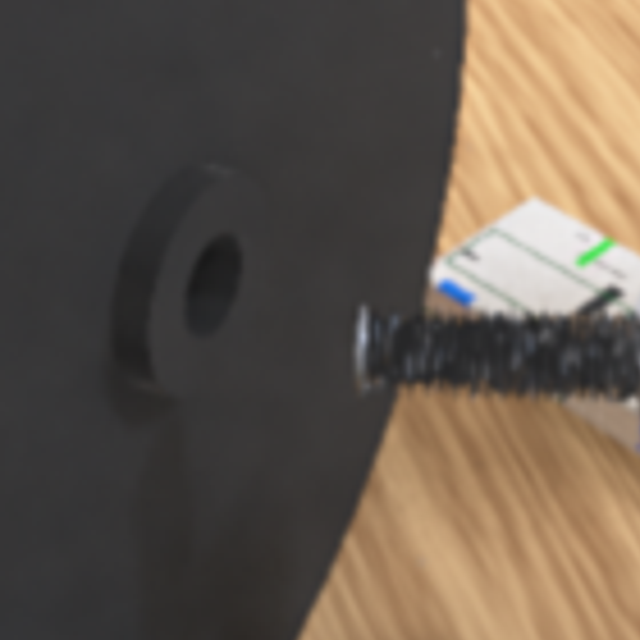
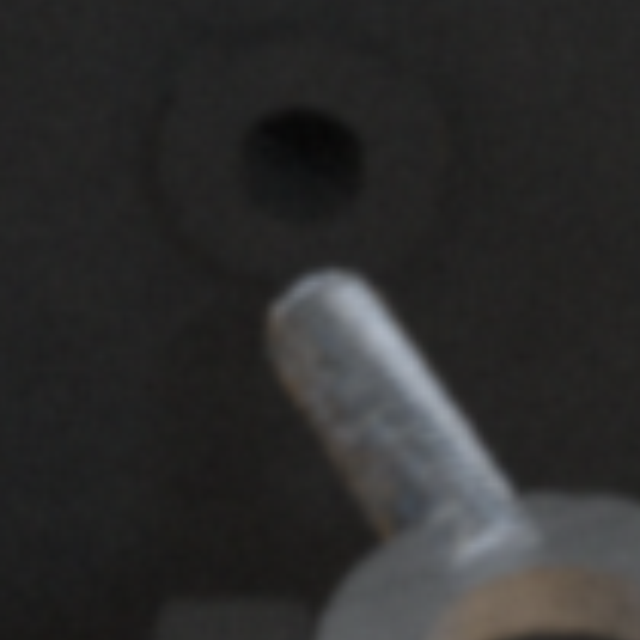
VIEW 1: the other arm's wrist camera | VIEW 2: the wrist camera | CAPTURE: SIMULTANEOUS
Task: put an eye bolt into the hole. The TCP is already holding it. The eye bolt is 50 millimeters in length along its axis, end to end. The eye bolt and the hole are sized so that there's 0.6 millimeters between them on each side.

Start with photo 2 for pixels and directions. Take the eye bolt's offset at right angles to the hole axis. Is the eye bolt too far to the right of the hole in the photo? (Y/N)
Y

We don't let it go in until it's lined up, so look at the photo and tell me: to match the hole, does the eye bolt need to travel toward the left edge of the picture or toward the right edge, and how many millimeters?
Toward the left edge, 2.8 mm

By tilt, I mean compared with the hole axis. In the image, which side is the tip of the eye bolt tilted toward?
Left

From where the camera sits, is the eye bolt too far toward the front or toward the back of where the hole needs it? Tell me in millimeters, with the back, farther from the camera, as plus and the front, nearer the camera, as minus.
+4.3 mm

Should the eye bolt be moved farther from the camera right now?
No
